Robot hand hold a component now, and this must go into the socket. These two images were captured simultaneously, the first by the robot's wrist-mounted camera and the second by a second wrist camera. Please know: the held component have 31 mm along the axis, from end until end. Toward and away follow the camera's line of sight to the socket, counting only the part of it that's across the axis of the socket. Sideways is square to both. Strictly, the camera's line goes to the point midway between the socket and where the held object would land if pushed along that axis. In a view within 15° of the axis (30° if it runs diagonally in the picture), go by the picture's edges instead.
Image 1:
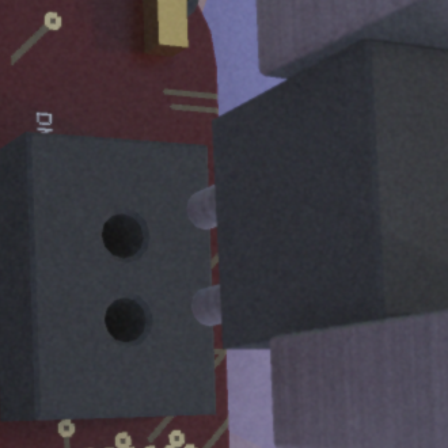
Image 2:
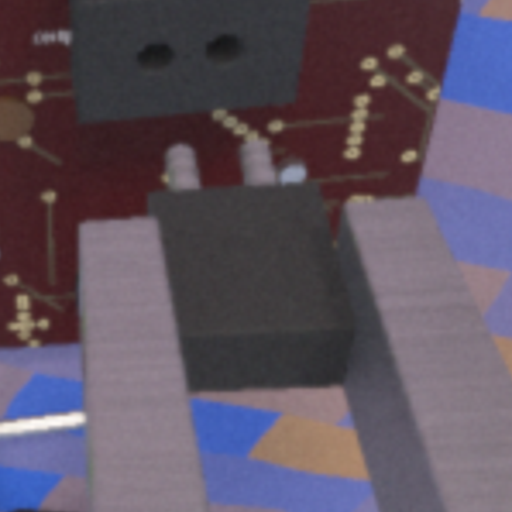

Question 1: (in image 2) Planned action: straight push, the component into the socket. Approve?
Yes. It's lined up and straight, so slide it straight in.
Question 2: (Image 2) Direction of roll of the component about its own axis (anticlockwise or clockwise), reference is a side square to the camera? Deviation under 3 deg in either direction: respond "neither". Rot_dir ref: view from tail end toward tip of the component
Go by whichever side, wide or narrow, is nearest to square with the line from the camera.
clockwise
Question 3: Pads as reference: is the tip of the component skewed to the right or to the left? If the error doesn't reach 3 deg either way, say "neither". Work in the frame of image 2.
neither
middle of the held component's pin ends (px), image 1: (206,258)
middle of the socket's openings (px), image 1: (125,277)
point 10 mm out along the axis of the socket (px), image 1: (169,265)
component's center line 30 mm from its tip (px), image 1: (423,184)
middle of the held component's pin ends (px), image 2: (216,153)
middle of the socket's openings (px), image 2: (189,55)
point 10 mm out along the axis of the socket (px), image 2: (202,108)
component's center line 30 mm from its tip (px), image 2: (255,353)
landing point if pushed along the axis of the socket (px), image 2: (193,56)
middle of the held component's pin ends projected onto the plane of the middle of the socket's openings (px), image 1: (124,281)
